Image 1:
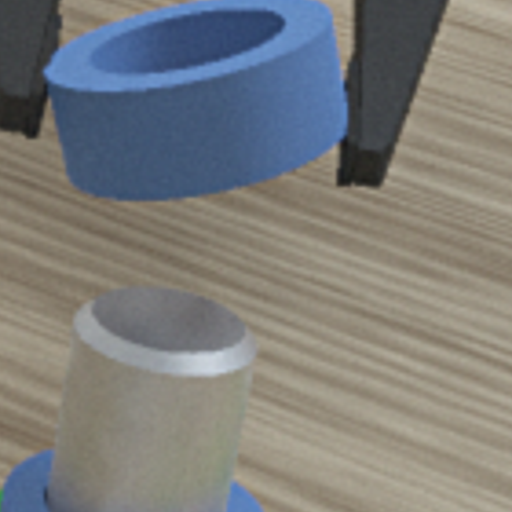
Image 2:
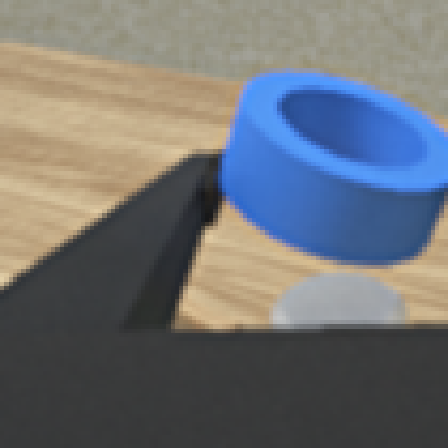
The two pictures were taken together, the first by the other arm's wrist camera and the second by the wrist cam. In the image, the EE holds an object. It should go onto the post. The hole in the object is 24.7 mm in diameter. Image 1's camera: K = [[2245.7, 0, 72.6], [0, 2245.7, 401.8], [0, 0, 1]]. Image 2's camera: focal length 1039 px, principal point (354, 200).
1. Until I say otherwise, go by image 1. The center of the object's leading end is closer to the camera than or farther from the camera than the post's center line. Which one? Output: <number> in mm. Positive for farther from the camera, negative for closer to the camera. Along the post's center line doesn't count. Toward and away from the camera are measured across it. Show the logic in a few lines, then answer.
Image 1: leading end at (207, 147), post at (168, 319)
Image 2: leading end at (326, 201), post at (338, 302)
Let g be the gap along the axis, d the offset away from image 1's camera, and s the offset to the right in image 1
s ≈ 1.1 mm
In image 1 it looks 22.0 mm out along the axis: 0.91 g + 0.41 d = 22.0
In image 2 it looks 16.4 mm out along the axis: 0.83 g - 0.56 d + 0.02 s = 16.4
Solving: g = 22.4 mm, d = 3.9 mm
=> 3.9
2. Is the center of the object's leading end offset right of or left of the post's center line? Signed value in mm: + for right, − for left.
1.1
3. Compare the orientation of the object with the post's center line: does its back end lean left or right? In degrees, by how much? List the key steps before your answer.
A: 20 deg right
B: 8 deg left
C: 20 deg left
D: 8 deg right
Leading end at (207, 147)
10 mm back along its center line: (192, 72)
If it were straight, that would be at (220, 72)
The difference has a component of 27.6 px left
At about 8.1 px/mm, that's 27.6 / 8.1 = 3.4 mm
Its back end leans asin(3.4 / 10) = 20° that way, so its leading end points right
=> C
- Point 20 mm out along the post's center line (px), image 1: (193, 174)
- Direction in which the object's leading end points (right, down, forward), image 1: [0.21, 0.89, 0.40]
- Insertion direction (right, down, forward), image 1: [-0.14, 0.88, 0.44]
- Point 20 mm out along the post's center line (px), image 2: (334, 202)
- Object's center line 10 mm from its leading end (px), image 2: (345, 148)
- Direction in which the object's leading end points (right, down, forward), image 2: [-0.32, 0.83, 0.46]
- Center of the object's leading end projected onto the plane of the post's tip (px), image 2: (331, 315)
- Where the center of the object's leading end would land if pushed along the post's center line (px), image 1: (179, 308)
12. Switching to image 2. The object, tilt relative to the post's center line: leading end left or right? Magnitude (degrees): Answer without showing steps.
Left, 20 deg
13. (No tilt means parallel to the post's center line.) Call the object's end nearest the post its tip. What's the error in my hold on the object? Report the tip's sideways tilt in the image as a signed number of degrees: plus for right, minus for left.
-20°
